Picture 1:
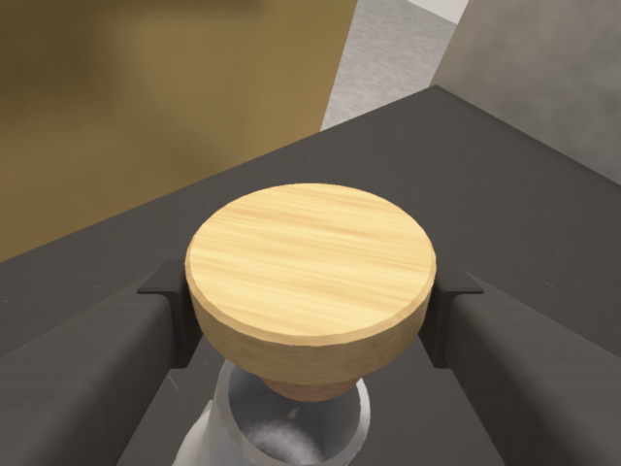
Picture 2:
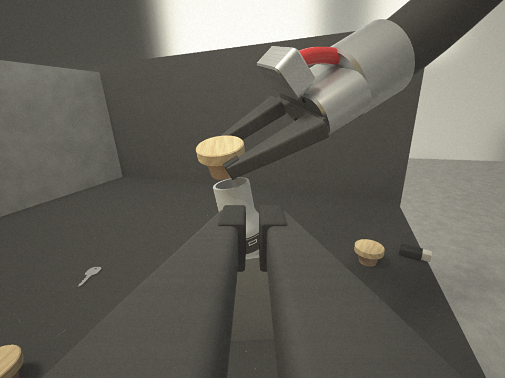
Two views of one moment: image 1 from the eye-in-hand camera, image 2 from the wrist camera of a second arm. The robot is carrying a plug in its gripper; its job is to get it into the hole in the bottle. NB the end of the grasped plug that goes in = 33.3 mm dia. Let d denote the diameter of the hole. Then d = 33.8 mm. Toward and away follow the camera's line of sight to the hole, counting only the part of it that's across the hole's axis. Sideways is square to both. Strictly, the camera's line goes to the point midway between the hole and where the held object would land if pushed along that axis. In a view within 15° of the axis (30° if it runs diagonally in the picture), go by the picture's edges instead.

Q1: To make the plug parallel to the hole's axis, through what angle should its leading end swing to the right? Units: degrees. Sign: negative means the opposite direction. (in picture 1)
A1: -15.1

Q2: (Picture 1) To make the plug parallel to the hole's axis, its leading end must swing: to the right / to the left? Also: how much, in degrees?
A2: left, 15.1°

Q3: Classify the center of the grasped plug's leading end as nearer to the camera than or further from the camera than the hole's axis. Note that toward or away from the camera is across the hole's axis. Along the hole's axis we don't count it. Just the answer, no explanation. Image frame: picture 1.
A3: further

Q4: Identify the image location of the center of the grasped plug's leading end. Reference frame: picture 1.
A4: [310, 346]

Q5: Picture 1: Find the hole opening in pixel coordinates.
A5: [296, 391]

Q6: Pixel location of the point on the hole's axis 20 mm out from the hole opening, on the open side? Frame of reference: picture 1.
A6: [319, 342]

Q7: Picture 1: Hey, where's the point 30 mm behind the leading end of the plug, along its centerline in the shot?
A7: [310, 247]

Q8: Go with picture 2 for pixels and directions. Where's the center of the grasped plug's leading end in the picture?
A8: [224, 172]

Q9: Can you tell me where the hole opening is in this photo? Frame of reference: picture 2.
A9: [231, 183]

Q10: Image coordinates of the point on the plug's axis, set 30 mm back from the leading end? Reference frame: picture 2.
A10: [220, 146]

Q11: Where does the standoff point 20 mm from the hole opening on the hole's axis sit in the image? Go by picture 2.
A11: [227, 165]

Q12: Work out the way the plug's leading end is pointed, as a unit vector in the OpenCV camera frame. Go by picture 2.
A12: [0.09, 0.82, 0.56]

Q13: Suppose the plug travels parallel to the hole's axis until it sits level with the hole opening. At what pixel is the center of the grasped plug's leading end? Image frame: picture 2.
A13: [227, 184]

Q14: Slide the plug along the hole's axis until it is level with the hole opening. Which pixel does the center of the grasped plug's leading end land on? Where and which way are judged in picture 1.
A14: [296, 376]

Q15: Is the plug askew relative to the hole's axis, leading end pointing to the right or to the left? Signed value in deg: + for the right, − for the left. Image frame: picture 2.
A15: -2.0
